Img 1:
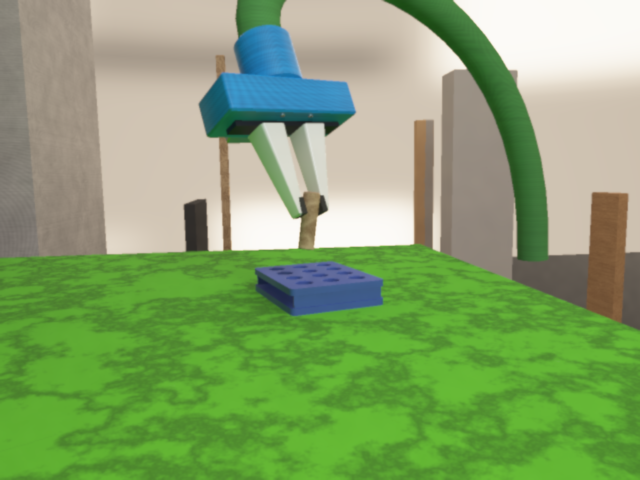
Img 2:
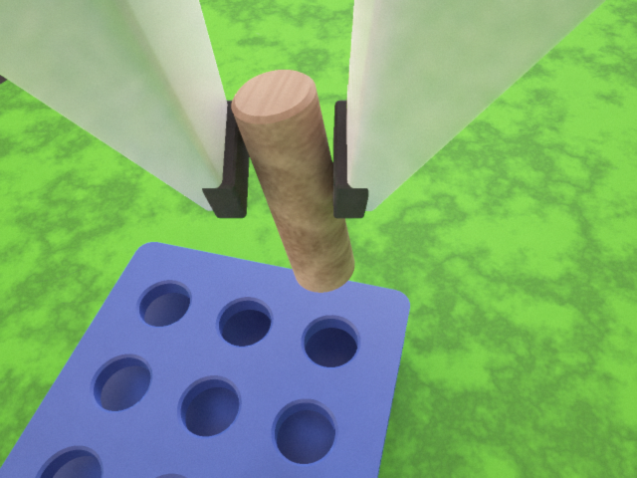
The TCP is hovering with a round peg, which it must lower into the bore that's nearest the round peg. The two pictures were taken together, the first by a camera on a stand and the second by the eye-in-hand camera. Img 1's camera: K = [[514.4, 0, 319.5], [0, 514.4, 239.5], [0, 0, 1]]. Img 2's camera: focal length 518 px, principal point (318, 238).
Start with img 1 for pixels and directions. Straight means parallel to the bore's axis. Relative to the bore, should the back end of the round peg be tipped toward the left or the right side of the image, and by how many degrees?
Toward the left side, 7.1 degrees

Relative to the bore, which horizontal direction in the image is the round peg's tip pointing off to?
Left

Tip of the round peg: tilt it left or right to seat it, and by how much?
Right by 7.1°

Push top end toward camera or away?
toward

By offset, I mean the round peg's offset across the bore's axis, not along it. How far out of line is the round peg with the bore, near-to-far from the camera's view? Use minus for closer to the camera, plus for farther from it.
-2.4 mm

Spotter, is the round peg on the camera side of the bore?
Yes

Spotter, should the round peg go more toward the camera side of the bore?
No

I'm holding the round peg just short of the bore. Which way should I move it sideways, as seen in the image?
Left.

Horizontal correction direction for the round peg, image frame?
left

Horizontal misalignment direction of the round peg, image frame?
right
